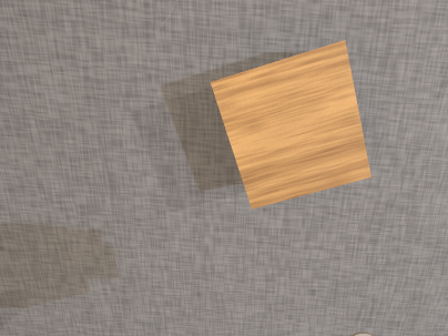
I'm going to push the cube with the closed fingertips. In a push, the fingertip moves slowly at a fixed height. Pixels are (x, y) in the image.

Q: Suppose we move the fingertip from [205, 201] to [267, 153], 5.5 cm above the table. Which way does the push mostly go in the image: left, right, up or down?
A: right

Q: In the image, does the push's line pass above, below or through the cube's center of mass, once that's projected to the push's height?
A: Through it

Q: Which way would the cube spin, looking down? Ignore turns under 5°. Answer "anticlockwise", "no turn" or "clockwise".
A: no turn
